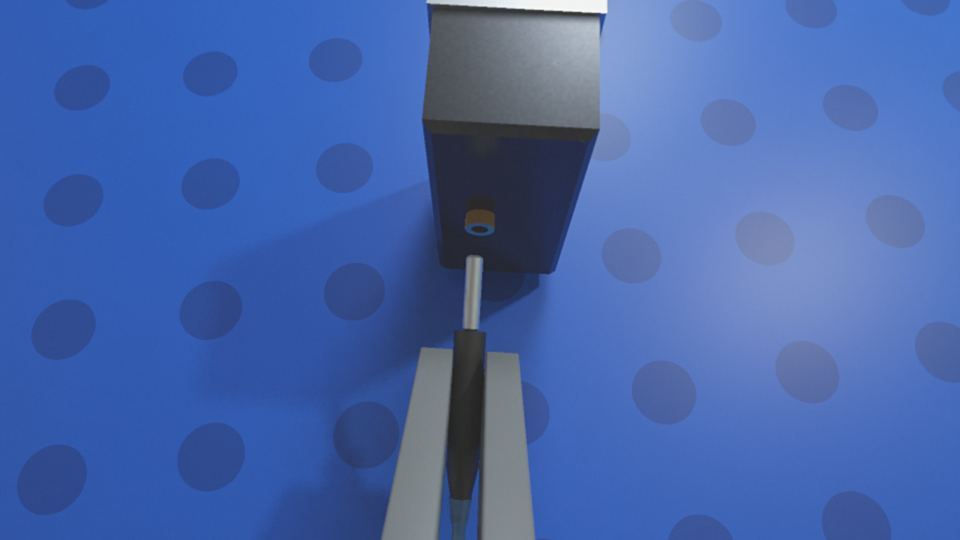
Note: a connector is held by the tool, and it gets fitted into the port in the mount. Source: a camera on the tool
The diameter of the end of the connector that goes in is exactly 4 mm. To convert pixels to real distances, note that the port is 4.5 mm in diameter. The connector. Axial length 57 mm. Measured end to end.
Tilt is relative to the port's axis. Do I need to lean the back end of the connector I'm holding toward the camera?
Yes.
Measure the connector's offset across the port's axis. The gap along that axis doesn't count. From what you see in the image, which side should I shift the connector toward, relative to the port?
The right
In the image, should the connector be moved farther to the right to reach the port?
Yes
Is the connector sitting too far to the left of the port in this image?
Yes
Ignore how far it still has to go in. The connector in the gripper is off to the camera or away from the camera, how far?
To the camera, 7.6 mm.
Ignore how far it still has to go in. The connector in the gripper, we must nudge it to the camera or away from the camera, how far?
Away from the camera, 7.6 mm.
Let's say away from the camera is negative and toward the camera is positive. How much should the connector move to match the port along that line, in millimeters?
-7.6 mm
